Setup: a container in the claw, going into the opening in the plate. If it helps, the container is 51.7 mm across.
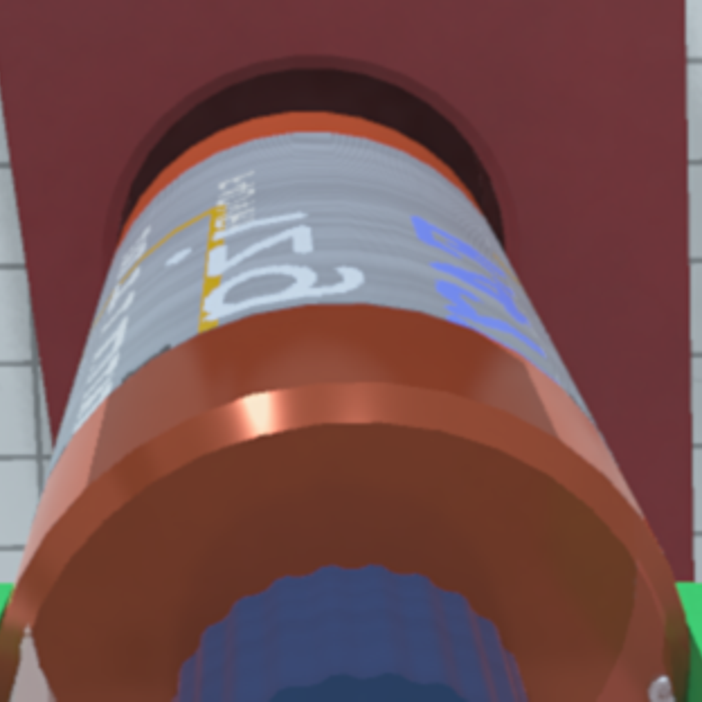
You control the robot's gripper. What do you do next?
It's lined up and straight, so push it straight in.

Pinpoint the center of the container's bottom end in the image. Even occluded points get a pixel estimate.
(306, 298)

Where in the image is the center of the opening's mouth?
(313, 261)

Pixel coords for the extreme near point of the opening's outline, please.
(291, 70)

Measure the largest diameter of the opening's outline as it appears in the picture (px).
390

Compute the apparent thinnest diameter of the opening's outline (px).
368

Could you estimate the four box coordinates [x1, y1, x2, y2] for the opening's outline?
[116, 69, 505, 440]

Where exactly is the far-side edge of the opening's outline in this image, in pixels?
(333, 438)

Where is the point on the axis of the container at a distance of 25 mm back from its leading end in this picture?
(314, 376)

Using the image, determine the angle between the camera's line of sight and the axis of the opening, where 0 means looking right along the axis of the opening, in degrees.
19

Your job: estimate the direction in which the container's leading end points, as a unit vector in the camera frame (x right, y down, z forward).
[-0.06, -0.26, 0.96]

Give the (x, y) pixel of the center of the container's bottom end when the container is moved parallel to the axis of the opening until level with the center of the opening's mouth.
(302, 262)

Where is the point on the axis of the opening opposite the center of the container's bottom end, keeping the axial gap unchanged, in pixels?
(317, 297)

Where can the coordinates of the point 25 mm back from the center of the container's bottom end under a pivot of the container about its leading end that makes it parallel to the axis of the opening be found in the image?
(314, 374)
